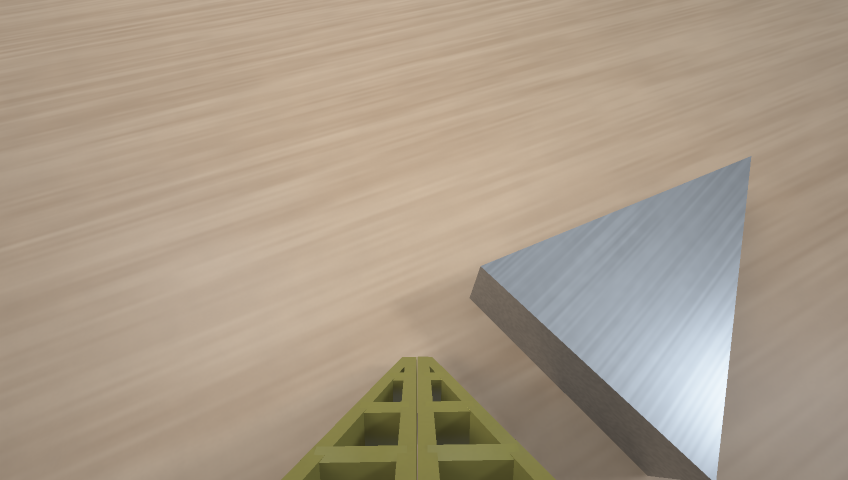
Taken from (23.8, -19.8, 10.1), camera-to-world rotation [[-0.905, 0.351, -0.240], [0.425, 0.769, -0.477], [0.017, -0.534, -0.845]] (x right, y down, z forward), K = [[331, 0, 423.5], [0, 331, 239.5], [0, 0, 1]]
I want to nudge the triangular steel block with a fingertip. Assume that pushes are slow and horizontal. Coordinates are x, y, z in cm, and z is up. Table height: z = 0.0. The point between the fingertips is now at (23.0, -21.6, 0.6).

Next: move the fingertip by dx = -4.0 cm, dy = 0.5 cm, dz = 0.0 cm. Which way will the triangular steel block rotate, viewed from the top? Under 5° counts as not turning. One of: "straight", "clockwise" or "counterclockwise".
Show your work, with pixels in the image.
The push goes from (417, 364) to (546, 321).
In the image, it goes mostly right.
The center of mass is at (629, 288). Projected to the push's height, it's at (621, 295).
The push's line passes through the center of mass.
Pushing right, through the center of mass, slides it with almost no turn.
Answer: straight

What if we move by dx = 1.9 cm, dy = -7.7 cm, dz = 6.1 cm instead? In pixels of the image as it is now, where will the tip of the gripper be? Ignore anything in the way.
(188, 0)
